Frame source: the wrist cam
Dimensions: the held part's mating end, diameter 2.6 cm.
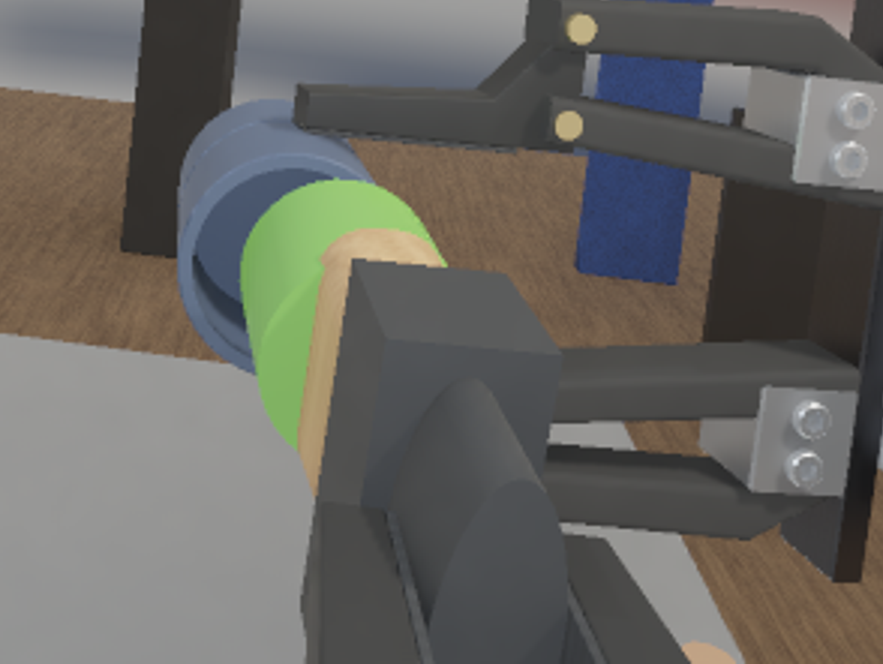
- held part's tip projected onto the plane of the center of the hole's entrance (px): [328, 251]
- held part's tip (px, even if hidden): [335, 270]
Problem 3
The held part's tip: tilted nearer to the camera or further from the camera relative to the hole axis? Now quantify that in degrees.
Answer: 7° nearer
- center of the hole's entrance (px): [292, 267]
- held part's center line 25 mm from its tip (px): [368, 356]
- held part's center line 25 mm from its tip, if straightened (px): [360, 333]
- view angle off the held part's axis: 24°
